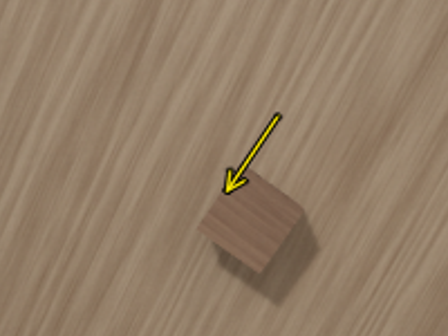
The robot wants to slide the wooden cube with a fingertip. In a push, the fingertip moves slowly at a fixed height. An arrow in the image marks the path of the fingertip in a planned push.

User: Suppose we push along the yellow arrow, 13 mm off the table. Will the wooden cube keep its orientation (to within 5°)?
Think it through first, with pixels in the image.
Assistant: The push goes from (277, 116) to (227, 190).
In the image, it goes mostly down.
The center of mass is at (252, 217).
The push's line passes left of the center of mass.
Pushing down, left of the center of mass, turns it counterclockwise.
Answer: No
